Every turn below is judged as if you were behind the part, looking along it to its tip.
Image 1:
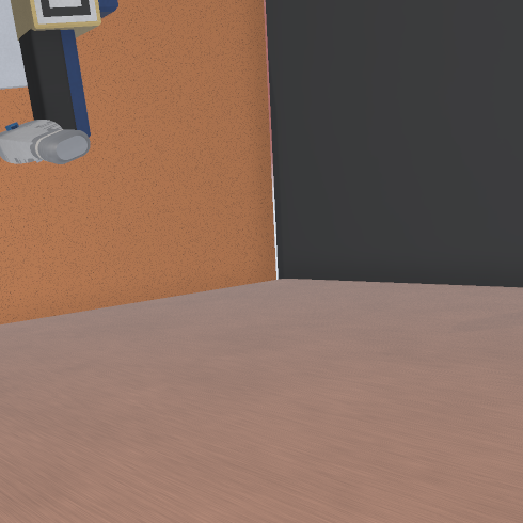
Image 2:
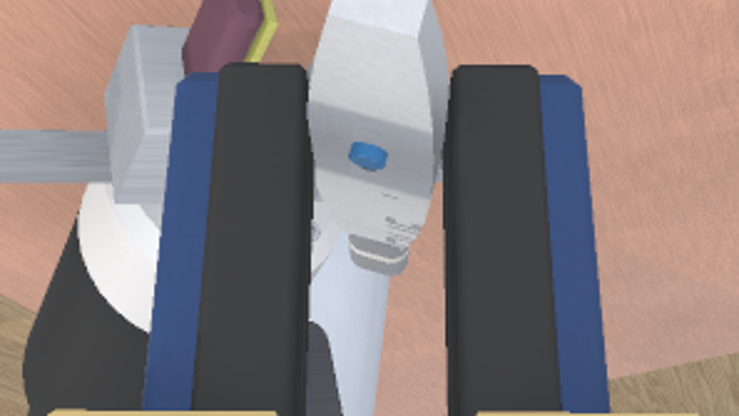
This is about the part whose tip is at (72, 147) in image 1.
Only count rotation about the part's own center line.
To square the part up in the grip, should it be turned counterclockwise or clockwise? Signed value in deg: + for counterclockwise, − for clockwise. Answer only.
15

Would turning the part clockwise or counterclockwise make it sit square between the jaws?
counterclockwise
